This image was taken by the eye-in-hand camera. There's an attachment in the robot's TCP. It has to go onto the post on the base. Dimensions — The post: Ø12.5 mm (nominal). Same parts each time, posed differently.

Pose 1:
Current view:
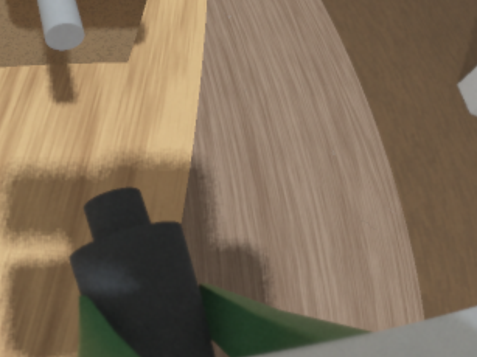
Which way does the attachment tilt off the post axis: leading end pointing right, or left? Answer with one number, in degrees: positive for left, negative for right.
+7
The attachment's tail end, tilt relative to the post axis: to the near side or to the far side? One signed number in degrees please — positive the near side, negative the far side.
-6
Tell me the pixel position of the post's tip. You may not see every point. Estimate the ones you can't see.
(64, 37)

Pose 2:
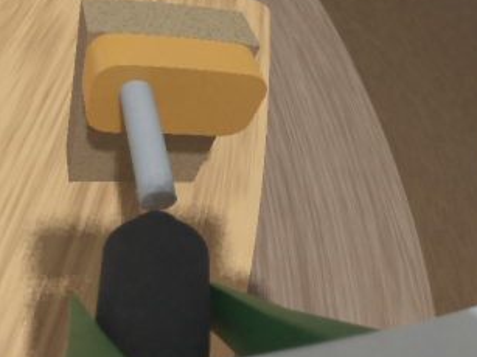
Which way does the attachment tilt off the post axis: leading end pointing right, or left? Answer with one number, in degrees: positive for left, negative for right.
-7
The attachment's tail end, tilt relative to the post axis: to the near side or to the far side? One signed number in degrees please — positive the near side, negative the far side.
+25
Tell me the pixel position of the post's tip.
(158, 201)

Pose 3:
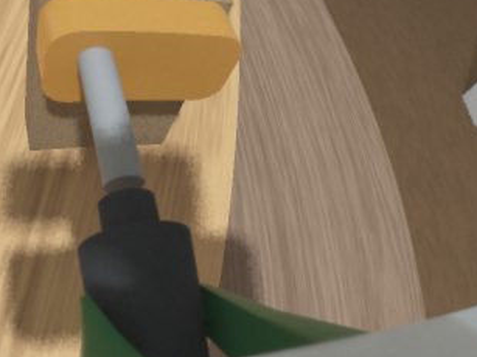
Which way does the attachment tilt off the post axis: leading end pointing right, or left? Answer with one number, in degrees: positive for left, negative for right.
0
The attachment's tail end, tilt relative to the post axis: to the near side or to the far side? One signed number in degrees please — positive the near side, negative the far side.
0
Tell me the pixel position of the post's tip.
(124, 185)

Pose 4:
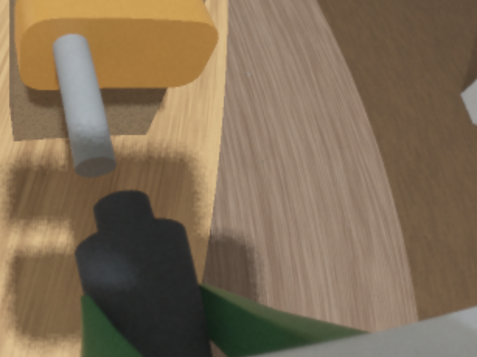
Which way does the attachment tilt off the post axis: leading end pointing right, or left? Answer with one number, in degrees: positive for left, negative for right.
+3
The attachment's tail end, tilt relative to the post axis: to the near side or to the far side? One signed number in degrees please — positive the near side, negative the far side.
+4
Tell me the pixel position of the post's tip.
(95, 167)

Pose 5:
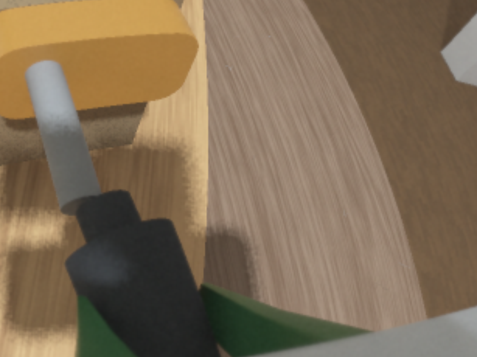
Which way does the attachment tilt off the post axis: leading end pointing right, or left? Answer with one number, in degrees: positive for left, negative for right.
+6
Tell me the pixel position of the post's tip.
(82, 205)

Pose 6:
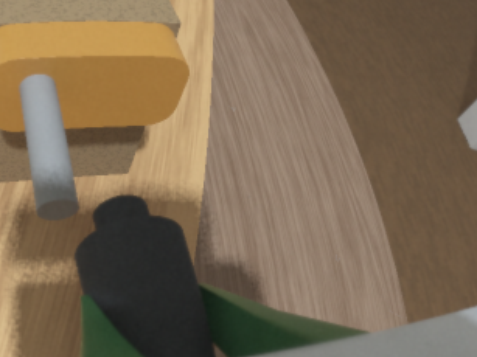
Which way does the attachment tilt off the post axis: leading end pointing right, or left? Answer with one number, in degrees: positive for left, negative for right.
+2
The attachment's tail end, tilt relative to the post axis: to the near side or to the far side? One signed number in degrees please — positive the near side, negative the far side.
+7
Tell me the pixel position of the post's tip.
(57, 210)

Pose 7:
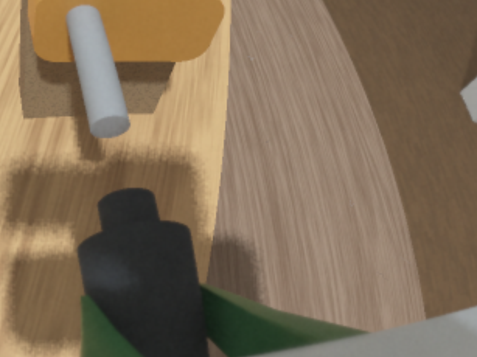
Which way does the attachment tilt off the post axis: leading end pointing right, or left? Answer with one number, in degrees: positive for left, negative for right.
0
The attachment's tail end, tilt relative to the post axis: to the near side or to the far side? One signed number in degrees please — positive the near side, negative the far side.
0
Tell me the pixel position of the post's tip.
(110, 127)

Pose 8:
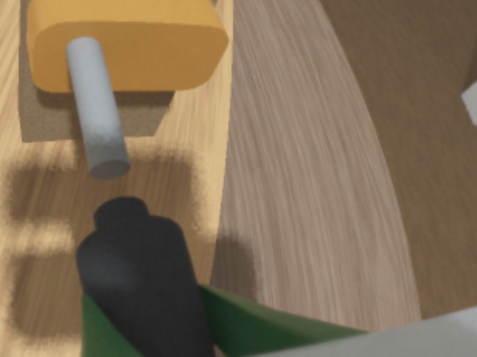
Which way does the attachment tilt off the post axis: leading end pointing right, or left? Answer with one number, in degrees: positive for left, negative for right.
+4
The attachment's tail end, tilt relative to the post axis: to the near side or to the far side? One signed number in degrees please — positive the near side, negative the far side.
+14
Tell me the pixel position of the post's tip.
(110, 170)
